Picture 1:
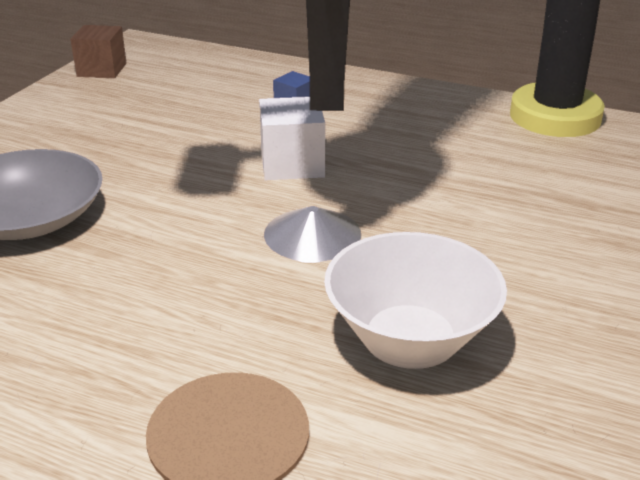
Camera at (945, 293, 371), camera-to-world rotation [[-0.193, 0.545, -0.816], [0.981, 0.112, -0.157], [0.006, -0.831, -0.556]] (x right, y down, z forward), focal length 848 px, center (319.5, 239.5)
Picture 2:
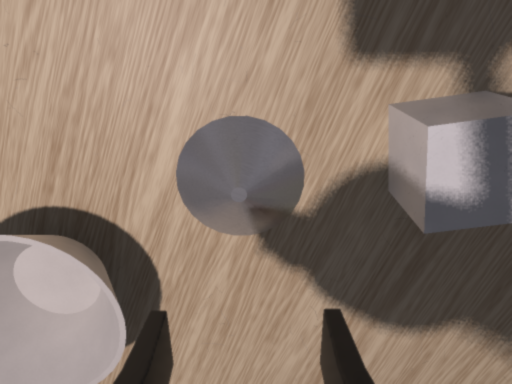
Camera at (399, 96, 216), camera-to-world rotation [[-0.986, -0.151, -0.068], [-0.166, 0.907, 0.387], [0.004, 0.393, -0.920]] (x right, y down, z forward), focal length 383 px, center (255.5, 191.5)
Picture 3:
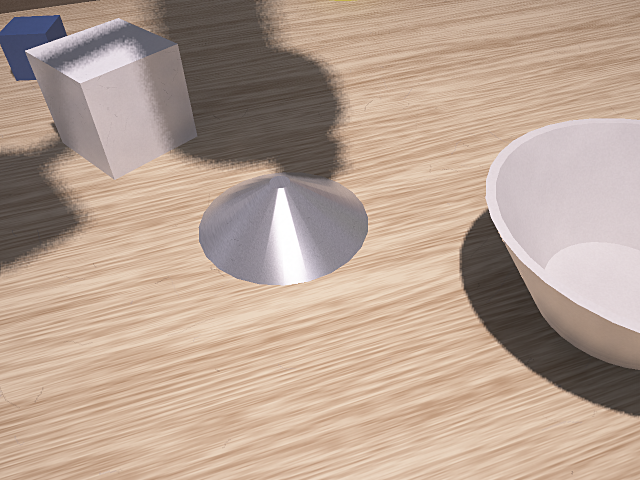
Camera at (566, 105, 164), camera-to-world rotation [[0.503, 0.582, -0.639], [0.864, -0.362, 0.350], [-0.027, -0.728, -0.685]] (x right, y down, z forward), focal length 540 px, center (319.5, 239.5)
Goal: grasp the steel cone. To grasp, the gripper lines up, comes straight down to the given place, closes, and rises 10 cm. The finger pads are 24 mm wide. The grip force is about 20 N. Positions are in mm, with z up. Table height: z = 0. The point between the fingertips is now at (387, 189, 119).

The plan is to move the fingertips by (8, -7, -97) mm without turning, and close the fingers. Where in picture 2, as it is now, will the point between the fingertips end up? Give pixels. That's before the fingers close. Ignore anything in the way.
(237, 196)

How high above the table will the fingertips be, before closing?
21 mm

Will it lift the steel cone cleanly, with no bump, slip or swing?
No.

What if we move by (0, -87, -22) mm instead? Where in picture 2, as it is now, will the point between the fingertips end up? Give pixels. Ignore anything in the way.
(292, 60)

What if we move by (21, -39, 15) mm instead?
(186, 254)

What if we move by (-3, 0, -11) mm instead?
(255, 315)

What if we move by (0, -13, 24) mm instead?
(251, 368)

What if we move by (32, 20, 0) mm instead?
(146, 369)

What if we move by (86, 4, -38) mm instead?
(39, 250)

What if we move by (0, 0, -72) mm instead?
(248, 232)
